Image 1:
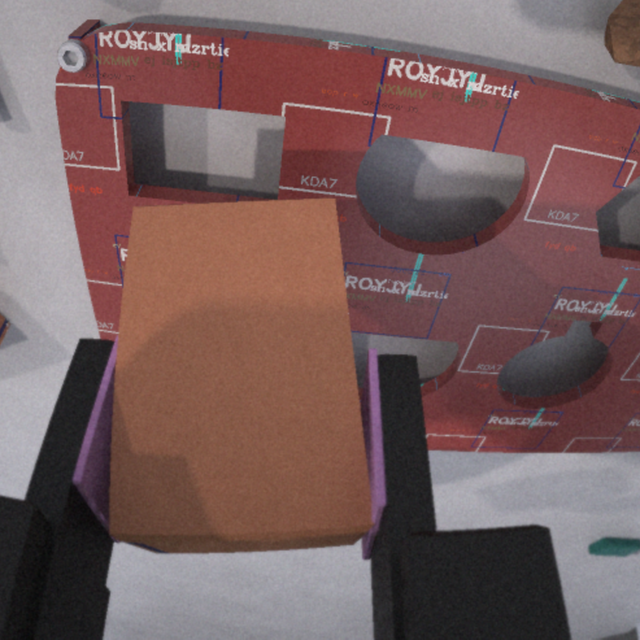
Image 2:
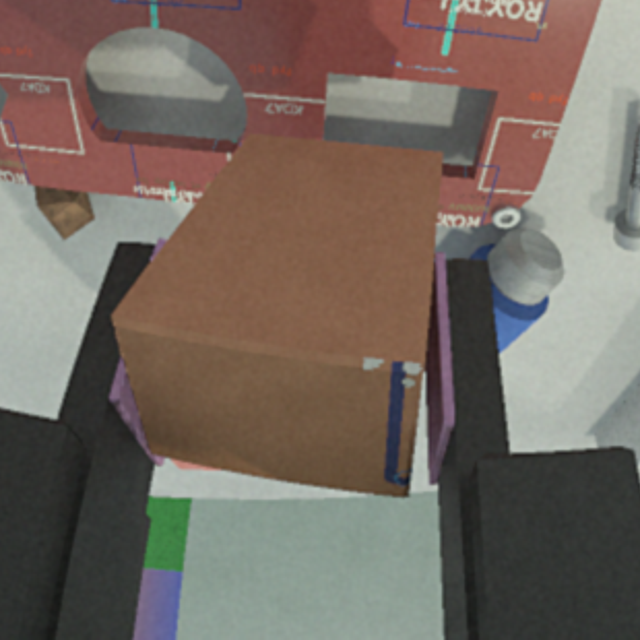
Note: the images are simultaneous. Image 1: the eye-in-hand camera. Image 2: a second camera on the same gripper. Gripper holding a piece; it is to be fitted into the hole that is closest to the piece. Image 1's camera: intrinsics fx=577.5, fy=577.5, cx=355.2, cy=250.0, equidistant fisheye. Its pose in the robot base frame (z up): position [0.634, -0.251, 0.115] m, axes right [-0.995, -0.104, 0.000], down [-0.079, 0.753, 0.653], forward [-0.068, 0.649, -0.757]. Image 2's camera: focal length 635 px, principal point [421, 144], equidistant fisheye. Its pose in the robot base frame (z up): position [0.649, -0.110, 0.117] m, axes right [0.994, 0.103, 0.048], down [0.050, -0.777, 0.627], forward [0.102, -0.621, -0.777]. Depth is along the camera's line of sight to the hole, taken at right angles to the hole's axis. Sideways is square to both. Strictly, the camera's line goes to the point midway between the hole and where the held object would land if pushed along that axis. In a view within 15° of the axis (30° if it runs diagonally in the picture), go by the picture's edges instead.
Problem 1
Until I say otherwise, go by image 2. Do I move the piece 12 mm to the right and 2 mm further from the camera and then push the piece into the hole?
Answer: No. Tilt the piece's back end 7° to the right and 15° further from the camera, pivoting on its tip. Turn it 5° clockwise, as seen from its back end. Then make that move, and guide it straight in.

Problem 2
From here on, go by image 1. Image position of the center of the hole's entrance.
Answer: [200, 158]

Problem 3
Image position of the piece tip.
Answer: [238, 239]

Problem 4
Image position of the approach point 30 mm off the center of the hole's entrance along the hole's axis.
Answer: [163, 254]

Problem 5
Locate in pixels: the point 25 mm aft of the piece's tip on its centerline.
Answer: [239, 373]

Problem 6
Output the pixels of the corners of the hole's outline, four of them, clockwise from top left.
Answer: [120, 100], [285, 116], [276, 212], [128, 195]

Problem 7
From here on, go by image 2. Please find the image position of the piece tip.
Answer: [343, 200]

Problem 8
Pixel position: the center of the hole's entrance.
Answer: [406, 129]

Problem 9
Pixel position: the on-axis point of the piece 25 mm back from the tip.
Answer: [313, 284]

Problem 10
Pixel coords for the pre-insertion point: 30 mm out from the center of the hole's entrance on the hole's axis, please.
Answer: [411, 238]

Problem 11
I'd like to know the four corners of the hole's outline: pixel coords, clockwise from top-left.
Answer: [327, 73], [498, 90], [474, 179], [320, 166]

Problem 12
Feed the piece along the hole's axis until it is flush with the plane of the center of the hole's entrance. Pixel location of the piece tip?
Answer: [349, 120]

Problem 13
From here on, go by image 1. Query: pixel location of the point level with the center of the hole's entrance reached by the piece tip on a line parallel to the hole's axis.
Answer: [256, 168]

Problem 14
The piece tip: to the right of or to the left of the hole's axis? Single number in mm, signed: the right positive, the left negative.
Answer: 12
